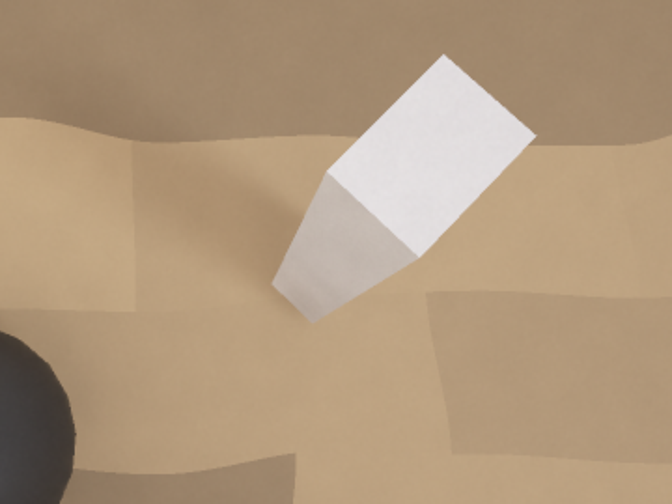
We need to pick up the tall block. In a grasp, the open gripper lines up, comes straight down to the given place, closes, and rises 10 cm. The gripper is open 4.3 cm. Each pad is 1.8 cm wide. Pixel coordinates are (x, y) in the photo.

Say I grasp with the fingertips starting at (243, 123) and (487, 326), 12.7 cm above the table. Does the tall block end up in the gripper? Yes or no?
No
